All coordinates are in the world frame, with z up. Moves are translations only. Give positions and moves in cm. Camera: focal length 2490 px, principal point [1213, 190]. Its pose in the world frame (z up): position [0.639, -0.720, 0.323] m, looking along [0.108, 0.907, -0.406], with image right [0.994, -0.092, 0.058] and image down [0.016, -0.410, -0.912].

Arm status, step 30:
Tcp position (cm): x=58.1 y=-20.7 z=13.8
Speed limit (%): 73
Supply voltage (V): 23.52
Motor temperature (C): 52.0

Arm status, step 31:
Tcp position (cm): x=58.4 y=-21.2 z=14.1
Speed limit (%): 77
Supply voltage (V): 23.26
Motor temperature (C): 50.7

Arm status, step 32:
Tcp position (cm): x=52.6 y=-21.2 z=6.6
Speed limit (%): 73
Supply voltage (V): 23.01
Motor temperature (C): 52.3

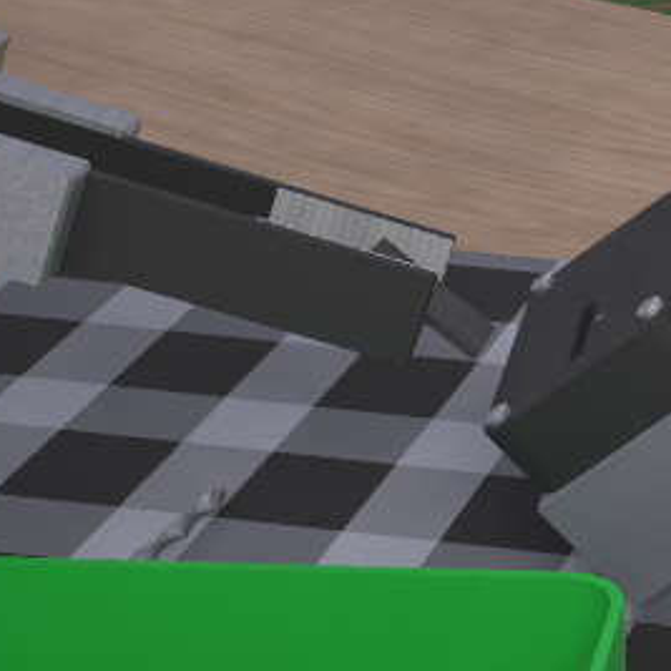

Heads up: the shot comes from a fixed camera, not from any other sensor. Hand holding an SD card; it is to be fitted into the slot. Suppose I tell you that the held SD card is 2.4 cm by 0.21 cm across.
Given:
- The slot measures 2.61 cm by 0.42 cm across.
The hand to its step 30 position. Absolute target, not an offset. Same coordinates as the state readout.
x=58.1 y=-20.7 z=13.8
